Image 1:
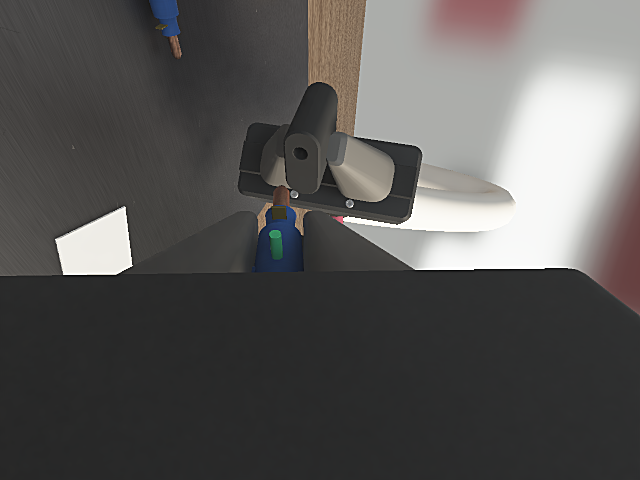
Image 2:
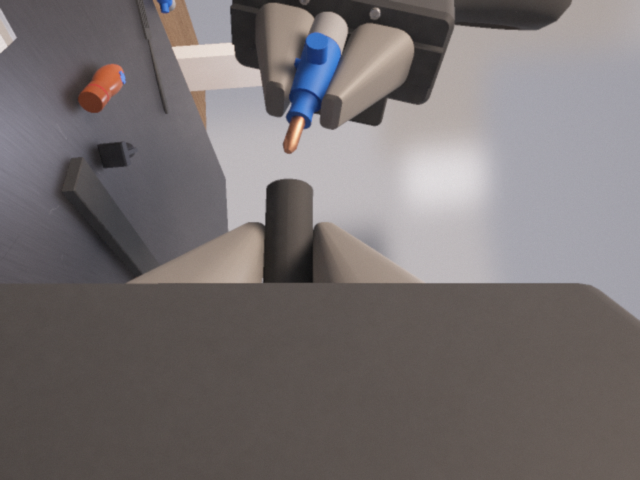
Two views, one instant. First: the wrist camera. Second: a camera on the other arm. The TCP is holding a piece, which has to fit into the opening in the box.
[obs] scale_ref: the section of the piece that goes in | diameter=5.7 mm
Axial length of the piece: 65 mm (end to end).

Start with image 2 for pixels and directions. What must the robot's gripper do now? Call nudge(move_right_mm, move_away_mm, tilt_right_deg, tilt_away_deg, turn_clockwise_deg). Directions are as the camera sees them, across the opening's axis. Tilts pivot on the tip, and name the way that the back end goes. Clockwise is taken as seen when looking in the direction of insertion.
nudge(1.4, -0.7, -15, -4, 0)
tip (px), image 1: (281, 188)
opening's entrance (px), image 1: (300, 153)
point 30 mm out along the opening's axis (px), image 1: (278, 207)
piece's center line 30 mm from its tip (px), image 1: (279, 250)
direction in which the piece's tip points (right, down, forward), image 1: [-0.05, -0.73, 0.69]
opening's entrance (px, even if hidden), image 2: (290, 204)
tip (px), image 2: (287, 151)
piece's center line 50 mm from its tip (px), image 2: (321, 53)
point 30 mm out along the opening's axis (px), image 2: (291, 130)
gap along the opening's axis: 21.4 mm
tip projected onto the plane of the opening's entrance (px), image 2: (286, 204)
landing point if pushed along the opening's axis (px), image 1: (296, 151)
